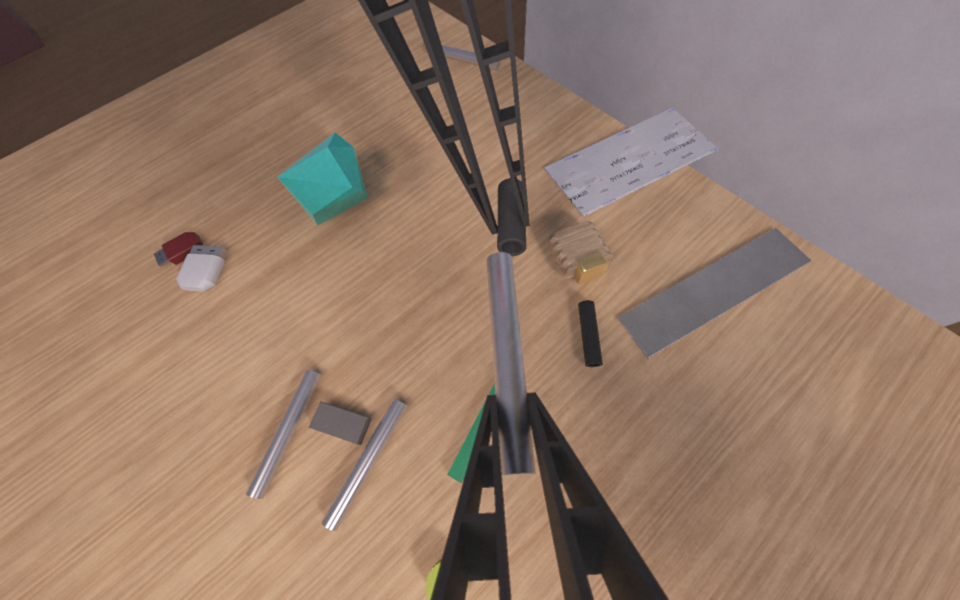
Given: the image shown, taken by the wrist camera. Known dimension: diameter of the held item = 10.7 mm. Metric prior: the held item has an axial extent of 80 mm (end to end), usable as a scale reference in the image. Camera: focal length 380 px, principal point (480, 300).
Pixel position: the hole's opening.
(511, 248)
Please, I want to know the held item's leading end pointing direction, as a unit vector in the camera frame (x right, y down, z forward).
[-0.05, -0.88, 0.48]
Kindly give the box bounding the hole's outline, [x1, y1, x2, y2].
[501, 241, 522, 254]
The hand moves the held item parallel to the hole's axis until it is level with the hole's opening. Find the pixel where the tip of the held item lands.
(499, 207)
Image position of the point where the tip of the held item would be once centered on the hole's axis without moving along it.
(512, 296)
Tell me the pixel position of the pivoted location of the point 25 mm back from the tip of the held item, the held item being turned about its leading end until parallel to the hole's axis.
(499, 314)
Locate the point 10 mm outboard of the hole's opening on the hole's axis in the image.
(512, 264)
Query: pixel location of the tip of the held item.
(499, 259)
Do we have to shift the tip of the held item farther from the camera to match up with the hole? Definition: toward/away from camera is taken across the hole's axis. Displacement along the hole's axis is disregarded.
Yes
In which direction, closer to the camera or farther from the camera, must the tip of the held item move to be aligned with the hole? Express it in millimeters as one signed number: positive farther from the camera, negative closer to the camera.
+30.4
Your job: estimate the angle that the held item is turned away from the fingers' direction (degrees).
45
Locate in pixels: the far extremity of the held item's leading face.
(499, 267)
